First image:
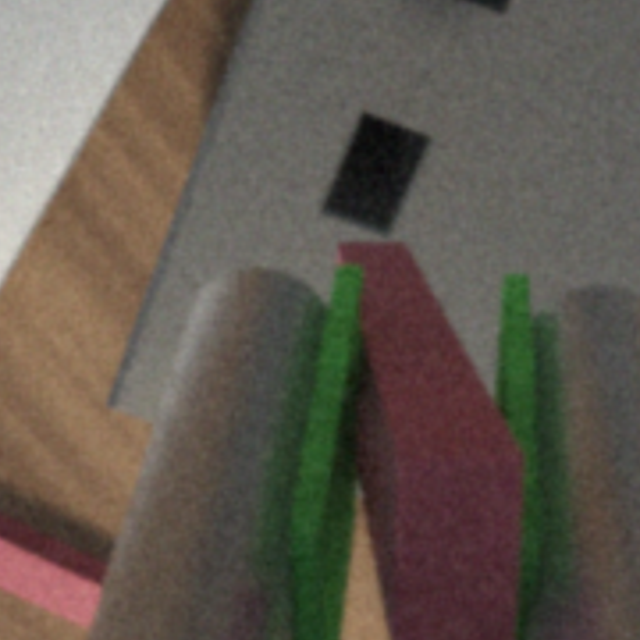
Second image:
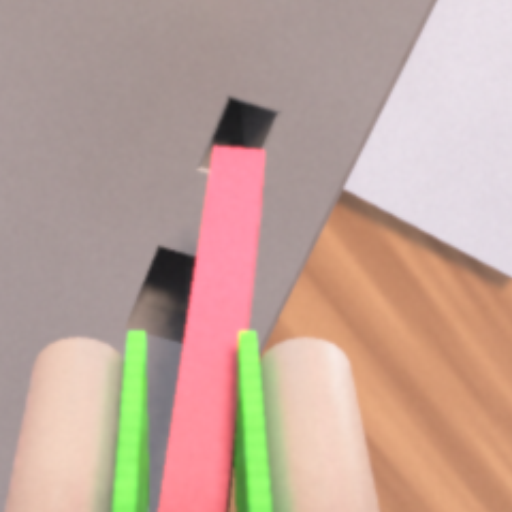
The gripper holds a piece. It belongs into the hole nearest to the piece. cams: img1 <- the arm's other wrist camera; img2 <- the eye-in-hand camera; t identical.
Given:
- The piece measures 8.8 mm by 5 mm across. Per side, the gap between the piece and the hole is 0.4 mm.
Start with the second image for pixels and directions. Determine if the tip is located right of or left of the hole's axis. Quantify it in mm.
0.3 mm left
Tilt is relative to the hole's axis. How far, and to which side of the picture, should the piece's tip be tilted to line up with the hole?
9.0° to the left
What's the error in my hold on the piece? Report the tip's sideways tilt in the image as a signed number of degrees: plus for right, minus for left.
9.0°
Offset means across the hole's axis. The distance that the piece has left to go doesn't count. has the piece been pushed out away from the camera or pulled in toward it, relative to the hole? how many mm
pulled in toward the camera, 3.5 mm
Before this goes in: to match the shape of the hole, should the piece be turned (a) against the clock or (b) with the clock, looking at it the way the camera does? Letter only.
b
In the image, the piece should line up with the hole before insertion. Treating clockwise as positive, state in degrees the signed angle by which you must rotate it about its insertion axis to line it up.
+19.6°
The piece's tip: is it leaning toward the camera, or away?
toward
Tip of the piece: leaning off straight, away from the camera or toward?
Toward
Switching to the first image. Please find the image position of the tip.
x=369, y=299
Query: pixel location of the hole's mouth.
x=375, y=174
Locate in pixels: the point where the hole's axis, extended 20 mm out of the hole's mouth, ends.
x=356, y=304
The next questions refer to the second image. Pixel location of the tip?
x=238, y=175
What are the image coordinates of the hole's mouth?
x=238, y=141
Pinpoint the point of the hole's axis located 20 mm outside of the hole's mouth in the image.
x=246, y=238
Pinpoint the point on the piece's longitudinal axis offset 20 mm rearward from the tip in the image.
x=217, y=345
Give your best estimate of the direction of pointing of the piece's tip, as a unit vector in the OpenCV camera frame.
[0.13, -0.76, 0.63]
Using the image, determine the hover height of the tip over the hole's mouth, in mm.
13.6
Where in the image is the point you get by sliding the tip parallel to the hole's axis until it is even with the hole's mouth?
x=234, y=114
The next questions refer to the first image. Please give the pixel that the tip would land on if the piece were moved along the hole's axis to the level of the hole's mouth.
x=381, y=212
